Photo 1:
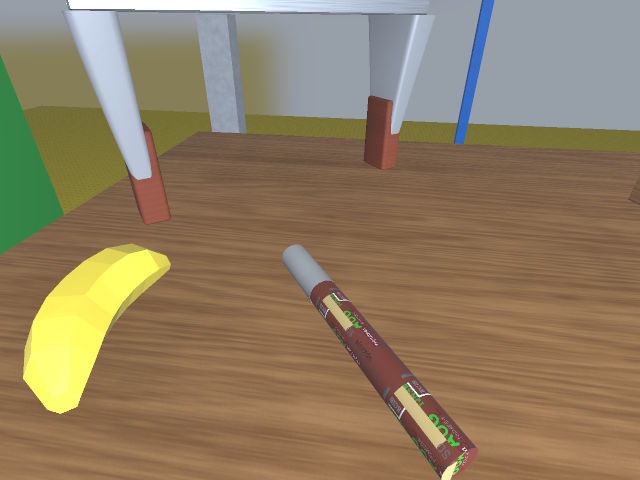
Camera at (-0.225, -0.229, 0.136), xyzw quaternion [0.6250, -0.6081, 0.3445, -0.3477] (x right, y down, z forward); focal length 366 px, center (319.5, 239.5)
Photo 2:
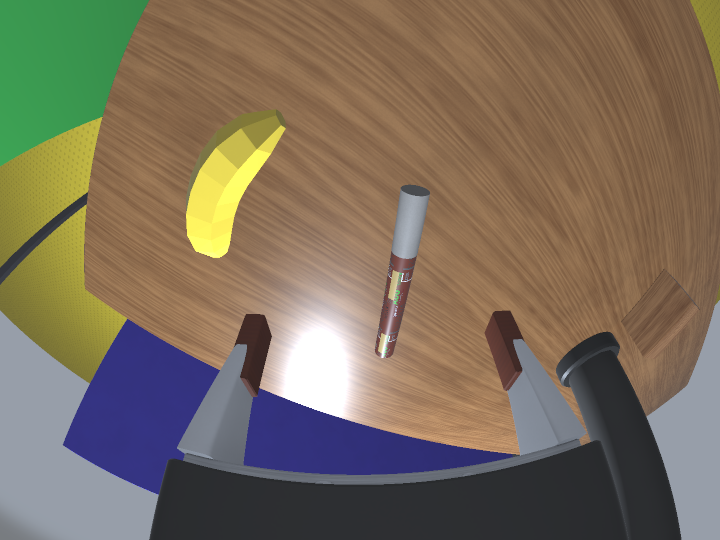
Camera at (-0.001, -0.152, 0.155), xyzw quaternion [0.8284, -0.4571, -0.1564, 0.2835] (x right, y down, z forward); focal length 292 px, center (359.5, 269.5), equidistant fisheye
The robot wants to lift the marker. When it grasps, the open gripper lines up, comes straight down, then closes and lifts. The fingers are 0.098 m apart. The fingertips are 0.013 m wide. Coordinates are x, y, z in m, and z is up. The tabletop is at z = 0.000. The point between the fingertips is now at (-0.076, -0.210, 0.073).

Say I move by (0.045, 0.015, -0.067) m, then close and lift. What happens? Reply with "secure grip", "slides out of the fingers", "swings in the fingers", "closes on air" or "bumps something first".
closes on air

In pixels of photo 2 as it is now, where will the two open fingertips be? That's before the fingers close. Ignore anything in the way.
(305, 170) and (483, 173)

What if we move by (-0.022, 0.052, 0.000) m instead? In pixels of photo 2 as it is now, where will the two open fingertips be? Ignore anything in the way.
(160, 306) and (365, 311)

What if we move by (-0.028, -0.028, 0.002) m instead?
(300, 376) and (481, 370)

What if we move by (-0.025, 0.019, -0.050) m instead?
(245, 274) and (408, 273)

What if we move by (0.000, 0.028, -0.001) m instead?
(210, 297) and (444, 297)

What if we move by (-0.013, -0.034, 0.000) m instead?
(323, 365) and (506, 356)

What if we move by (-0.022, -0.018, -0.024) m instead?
(294, 327) and (466, 324)

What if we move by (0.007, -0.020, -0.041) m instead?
(324, 276) and (495, 274)

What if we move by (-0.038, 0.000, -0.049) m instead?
(266, 301) and (419, 300)
